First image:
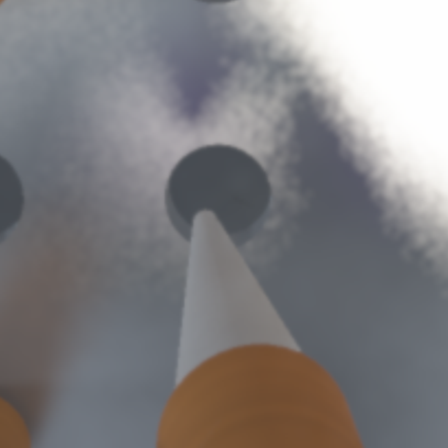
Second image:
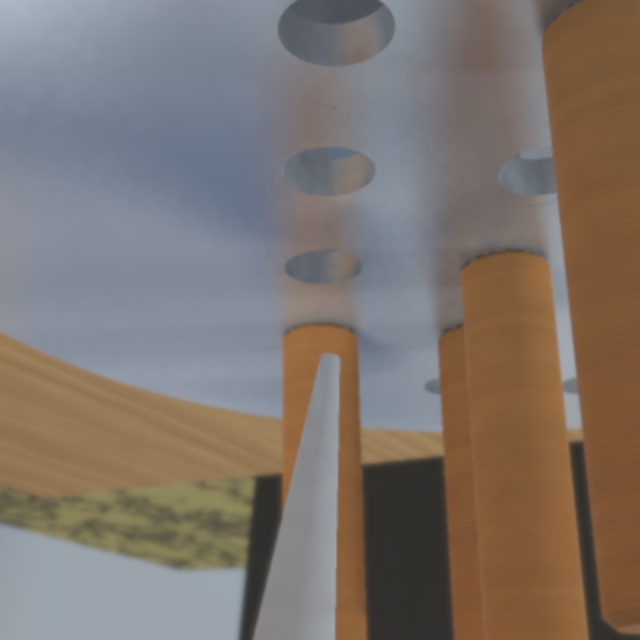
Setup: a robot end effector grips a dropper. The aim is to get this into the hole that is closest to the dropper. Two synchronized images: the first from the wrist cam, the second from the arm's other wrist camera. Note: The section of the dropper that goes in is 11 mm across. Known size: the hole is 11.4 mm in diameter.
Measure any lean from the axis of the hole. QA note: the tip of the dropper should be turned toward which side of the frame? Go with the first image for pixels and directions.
Right

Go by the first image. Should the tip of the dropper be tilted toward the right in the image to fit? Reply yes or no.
yes

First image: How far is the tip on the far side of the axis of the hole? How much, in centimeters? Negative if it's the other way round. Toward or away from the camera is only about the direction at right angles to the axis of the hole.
-0.43

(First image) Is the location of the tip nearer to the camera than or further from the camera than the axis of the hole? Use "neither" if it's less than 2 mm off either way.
nearer
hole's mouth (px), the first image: (218, 197)
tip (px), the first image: (205, 221)
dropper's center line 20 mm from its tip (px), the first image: (222, 299)
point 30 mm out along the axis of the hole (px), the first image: (199, 298)
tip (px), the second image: (330, 357)
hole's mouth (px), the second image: (328, 172)
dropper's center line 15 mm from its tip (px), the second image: (314, 480)
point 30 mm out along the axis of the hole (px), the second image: (333, 407)
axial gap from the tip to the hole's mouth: 2.23 cm
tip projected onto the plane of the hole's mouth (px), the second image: (327, 190)
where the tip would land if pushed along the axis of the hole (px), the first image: (218, 156)
